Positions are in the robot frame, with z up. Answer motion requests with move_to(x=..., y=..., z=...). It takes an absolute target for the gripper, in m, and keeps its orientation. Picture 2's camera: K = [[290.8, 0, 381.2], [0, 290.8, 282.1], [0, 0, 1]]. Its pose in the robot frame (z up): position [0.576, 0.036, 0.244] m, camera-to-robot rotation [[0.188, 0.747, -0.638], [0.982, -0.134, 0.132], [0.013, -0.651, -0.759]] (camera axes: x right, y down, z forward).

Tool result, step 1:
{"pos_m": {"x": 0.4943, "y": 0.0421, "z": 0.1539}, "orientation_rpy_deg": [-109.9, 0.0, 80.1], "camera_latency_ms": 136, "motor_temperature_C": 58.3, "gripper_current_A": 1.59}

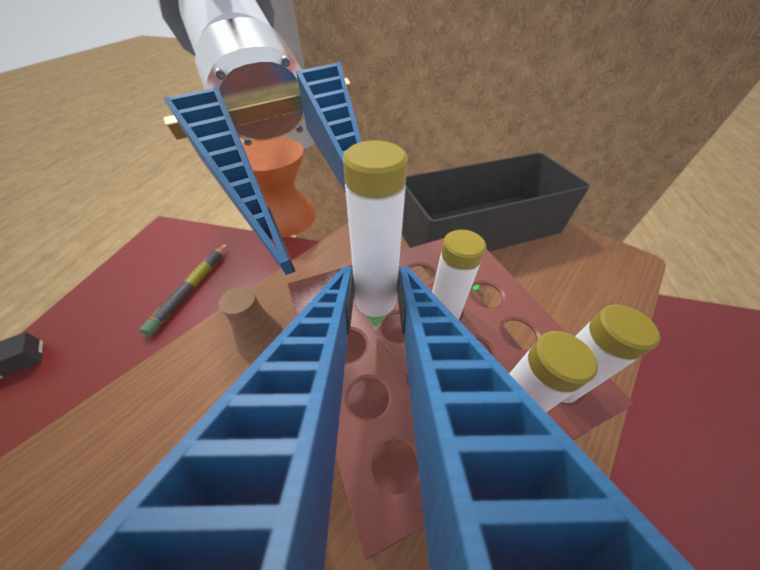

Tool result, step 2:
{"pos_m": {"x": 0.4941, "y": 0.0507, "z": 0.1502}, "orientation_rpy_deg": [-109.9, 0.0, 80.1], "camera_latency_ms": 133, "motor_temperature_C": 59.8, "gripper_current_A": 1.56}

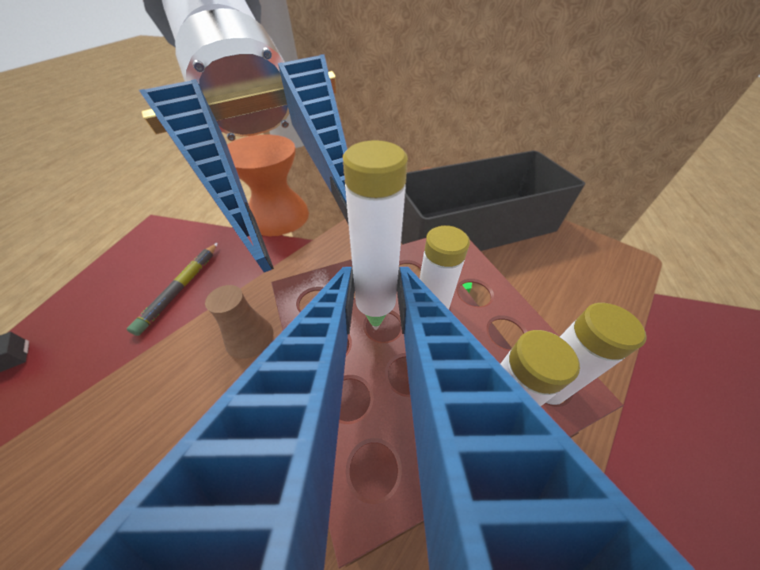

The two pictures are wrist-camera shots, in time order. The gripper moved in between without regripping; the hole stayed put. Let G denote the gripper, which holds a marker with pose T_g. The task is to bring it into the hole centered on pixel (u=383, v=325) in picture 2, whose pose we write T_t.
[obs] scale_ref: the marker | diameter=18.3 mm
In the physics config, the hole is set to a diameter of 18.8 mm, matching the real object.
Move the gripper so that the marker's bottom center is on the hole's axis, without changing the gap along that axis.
move_to(x=0.4921, y=0.0551, z=0.1502)
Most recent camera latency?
133 ms
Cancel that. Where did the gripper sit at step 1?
{"x": 0.4943, "y": 0.0421, "z": 0.1539}
